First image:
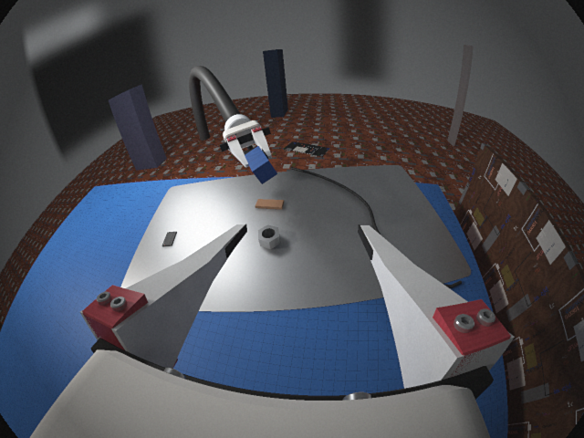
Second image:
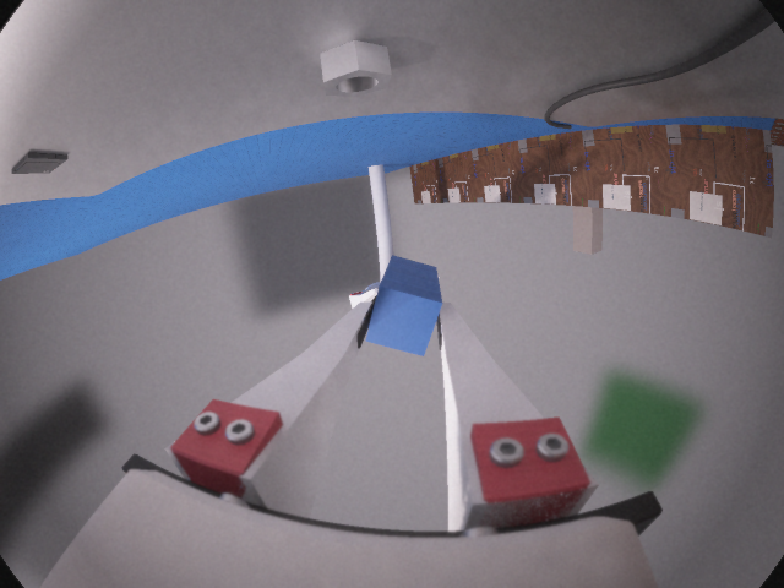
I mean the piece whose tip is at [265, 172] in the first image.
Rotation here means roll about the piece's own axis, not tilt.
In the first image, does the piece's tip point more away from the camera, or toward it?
Toward
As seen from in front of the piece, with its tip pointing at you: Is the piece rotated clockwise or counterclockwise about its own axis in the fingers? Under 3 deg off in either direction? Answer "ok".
Counterclockwise
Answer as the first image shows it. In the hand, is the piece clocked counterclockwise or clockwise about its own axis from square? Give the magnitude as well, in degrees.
Counterclockwise, 16.0 deg
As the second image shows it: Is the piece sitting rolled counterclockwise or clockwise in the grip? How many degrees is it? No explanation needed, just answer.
Clockwise, 16.0 deg
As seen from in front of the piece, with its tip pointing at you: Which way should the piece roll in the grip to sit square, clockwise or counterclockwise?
Clockwise
